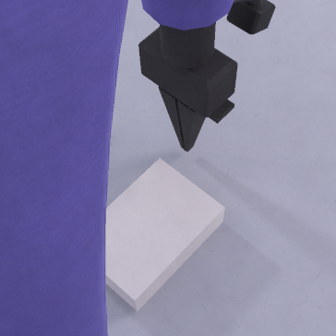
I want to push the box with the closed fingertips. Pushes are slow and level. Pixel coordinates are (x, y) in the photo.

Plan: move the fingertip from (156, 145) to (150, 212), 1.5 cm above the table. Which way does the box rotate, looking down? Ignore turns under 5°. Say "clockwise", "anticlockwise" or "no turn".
clockwise
